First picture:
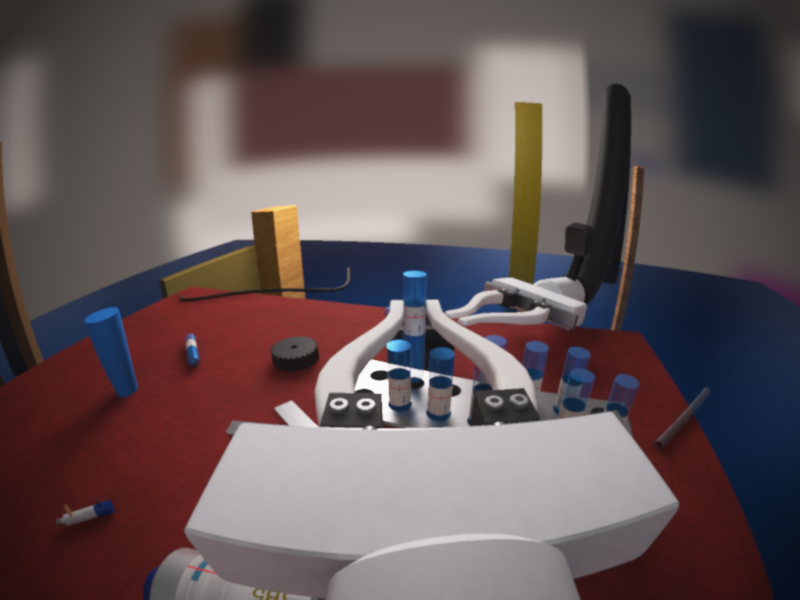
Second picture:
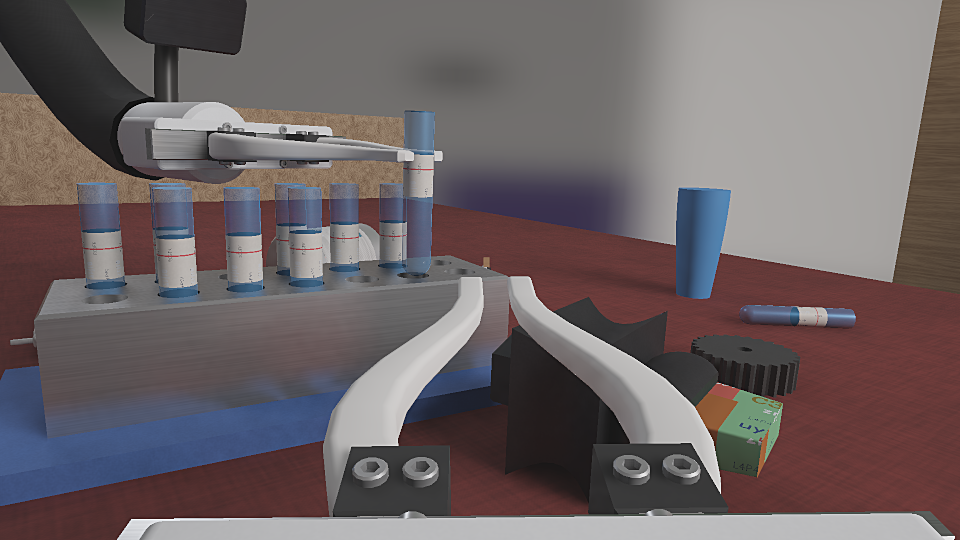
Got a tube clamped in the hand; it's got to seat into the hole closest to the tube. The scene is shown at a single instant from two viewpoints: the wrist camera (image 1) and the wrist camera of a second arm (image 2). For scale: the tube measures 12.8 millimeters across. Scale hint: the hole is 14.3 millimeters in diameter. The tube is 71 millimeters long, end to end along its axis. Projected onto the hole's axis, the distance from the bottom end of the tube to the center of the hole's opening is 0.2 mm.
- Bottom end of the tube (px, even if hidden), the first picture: (413, 381)
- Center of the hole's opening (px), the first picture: (413, 382)
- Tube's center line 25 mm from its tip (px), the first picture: (414, 346)
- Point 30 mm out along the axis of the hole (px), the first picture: (414, 341)
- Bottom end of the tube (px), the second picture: (416, 275)
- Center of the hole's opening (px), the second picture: (413, 275)
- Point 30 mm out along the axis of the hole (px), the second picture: (414, 208)
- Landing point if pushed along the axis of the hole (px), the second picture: (416, 275)
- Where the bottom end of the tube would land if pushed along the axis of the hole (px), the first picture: (413, 381)
